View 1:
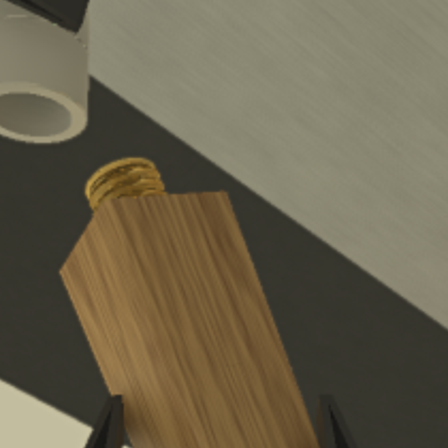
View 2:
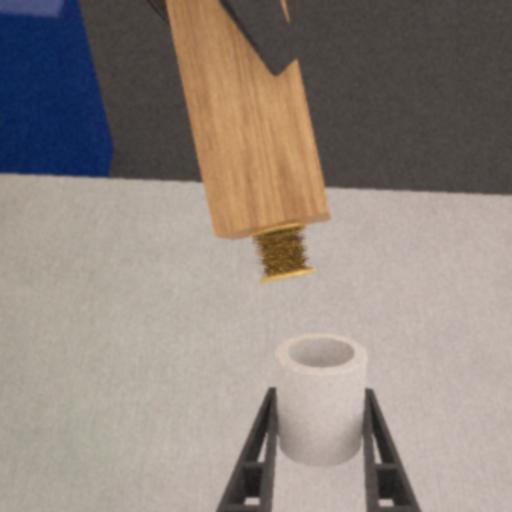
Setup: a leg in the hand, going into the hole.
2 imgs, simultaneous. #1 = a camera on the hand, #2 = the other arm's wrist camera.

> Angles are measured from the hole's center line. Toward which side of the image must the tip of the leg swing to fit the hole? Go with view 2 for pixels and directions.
Left
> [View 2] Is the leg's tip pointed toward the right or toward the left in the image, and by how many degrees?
Toward the right, 12°
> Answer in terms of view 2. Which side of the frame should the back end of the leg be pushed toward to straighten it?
Right
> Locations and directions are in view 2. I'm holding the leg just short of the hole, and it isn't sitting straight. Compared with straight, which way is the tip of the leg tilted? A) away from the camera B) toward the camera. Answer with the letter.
B
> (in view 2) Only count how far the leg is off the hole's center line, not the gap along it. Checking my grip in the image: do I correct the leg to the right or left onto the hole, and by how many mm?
Right, 8.7 mm
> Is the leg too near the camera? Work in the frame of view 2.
No
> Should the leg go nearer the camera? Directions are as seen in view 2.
Yes
